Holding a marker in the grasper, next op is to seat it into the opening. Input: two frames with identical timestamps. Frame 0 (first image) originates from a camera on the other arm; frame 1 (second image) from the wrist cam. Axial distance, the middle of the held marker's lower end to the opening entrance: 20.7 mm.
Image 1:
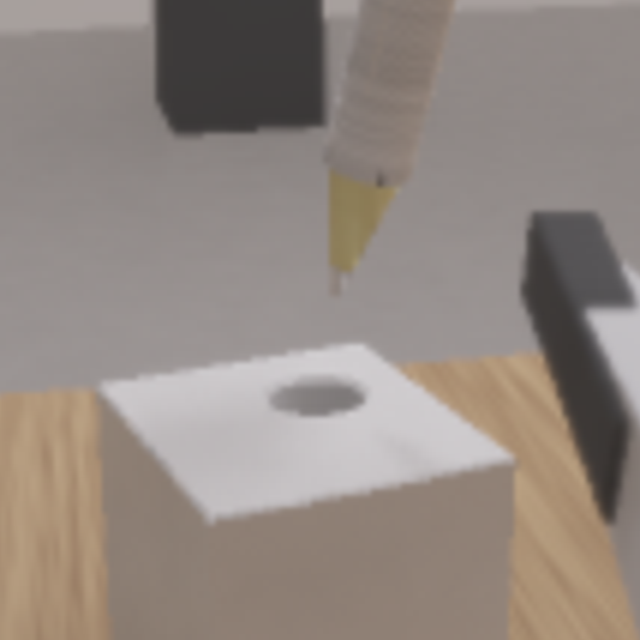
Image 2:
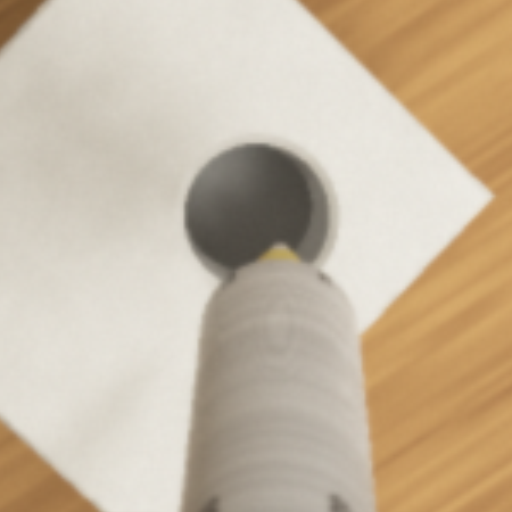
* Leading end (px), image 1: (334, 296)
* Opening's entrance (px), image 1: (317, 394)
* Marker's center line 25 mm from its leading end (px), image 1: (362, 183)
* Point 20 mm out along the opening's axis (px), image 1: (316, 301)
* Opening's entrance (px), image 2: (257, 217)
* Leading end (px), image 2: (279, 250)
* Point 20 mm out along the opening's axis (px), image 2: (263, 224)
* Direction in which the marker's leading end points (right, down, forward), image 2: [-0.01, -0.43, 0.90]
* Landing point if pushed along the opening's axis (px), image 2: (272, 240)
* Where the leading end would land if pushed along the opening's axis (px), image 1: (335, 393)
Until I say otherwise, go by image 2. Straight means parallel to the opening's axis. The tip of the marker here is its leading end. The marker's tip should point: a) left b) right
a
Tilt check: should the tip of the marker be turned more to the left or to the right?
left
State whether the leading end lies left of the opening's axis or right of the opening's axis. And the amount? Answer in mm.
2 mm right
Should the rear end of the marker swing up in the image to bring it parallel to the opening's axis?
Yes
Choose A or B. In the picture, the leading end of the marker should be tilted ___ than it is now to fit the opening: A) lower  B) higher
A
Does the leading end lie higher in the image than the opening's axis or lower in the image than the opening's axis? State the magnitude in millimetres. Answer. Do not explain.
3 mm lower
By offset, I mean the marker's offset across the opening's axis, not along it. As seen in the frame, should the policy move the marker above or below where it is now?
Above
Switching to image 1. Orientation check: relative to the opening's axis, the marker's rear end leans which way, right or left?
Right
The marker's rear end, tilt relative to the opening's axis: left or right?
Right
